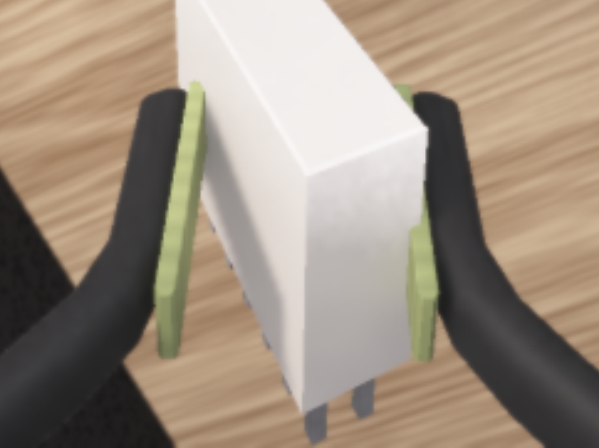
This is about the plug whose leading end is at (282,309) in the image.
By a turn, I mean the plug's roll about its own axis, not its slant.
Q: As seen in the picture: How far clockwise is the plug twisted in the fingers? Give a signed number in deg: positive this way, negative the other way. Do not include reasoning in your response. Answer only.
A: -27
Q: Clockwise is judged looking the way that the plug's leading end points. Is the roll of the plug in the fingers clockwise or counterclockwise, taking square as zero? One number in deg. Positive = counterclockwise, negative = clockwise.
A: 27
